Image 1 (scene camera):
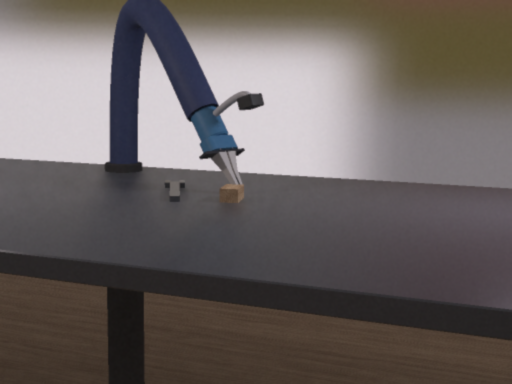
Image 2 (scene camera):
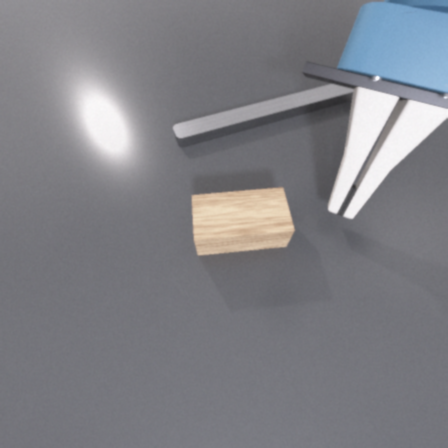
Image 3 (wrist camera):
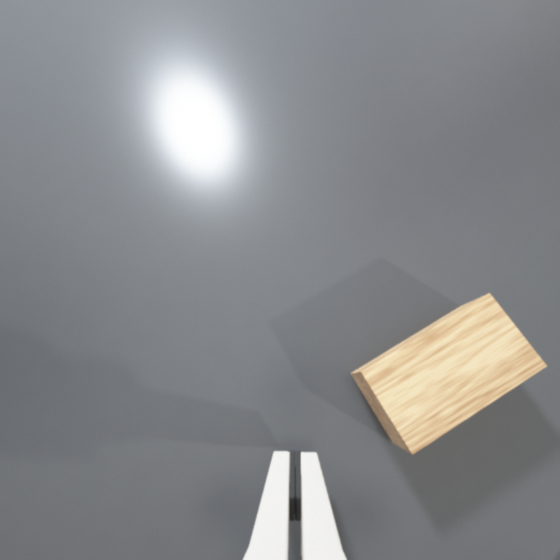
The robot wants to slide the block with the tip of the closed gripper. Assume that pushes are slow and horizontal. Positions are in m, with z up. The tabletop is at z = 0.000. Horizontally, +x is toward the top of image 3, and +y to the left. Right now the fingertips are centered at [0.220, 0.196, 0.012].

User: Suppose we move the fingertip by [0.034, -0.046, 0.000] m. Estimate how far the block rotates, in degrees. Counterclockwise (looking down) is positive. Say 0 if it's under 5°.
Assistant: -11

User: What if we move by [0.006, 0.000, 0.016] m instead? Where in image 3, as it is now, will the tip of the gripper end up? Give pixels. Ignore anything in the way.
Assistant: [295, 451]

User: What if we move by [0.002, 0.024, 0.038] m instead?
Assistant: [214, 481]

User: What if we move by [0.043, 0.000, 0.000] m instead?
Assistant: [293, 349]

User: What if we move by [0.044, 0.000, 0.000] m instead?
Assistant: [293, 348]

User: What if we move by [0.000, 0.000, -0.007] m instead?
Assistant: [294, 457]
